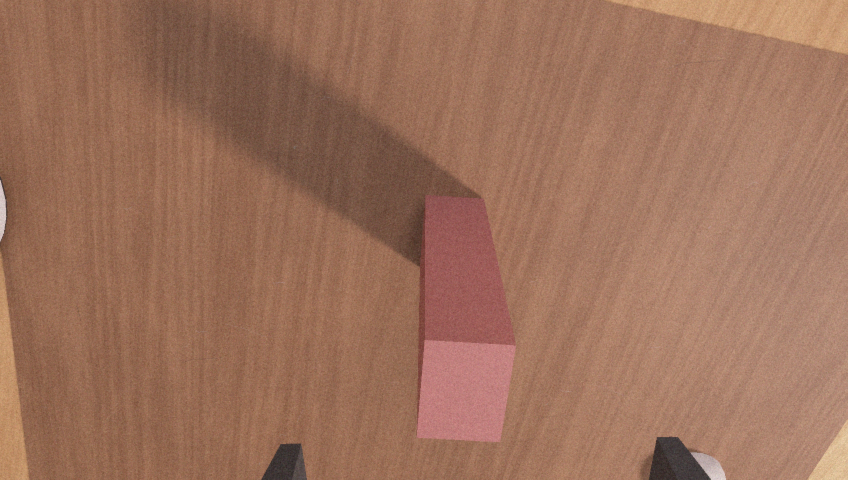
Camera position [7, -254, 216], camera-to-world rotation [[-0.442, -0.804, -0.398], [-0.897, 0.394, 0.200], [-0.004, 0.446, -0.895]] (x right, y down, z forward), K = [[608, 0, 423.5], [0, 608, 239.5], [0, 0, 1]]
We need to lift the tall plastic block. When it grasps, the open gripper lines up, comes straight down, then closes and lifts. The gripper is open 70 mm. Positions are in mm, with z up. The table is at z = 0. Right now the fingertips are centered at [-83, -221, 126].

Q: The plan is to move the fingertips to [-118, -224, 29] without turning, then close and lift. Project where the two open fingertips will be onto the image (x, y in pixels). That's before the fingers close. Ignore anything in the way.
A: [407, 320] and [599, 316]

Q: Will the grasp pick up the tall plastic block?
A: No
